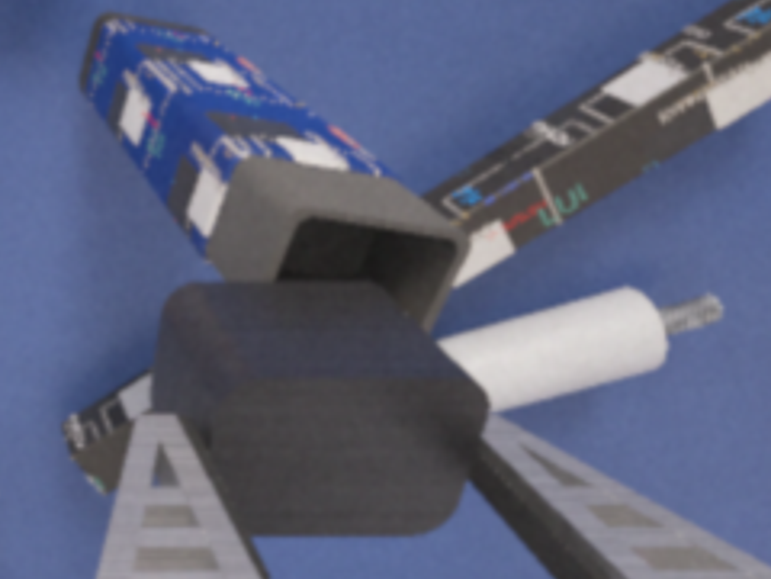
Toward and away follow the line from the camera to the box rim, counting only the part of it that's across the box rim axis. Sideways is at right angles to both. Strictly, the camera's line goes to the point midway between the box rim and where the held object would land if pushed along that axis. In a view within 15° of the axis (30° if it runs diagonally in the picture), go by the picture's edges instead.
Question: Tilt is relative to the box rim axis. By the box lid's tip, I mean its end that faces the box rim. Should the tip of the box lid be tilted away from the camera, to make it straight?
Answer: No
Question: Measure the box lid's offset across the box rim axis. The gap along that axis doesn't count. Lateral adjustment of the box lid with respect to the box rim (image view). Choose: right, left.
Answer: Right
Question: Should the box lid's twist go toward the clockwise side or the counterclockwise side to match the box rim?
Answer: clockwise
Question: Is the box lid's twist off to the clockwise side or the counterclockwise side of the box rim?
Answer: counterclockwise
